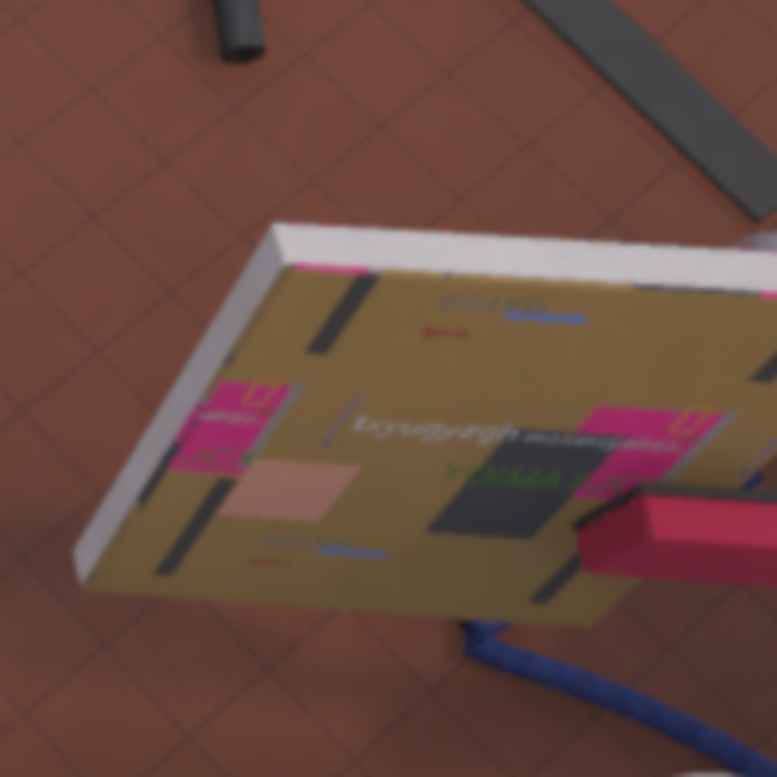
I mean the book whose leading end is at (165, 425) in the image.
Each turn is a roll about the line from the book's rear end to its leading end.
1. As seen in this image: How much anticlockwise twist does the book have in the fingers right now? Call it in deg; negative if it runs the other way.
13.1
